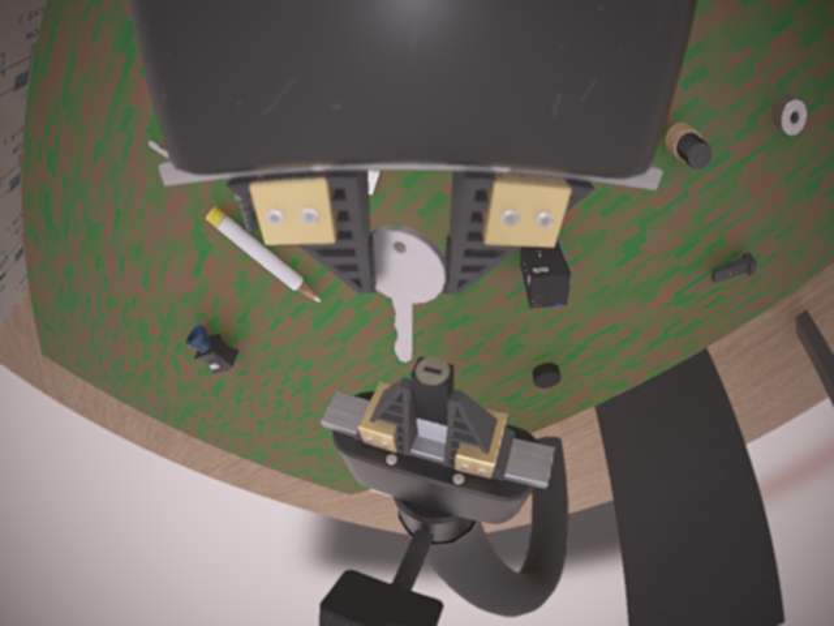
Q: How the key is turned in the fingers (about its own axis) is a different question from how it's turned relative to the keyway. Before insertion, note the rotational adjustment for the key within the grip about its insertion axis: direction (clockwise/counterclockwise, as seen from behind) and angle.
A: Counterclockwise, 20°
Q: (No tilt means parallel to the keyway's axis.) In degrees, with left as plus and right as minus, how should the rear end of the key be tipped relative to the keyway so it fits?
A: +4°
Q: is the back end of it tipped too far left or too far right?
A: right
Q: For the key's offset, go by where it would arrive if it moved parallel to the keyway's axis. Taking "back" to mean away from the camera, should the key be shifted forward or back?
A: forward
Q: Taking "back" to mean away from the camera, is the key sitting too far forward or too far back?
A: too far back
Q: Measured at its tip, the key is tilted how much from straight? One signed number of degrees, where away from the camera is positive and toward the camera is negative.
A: +2°
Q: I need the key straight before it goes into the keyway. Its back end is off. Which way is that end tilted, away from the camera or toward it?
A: Toward the camera.
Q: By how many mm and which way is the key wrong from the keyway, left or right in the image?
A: 10.3 mm left
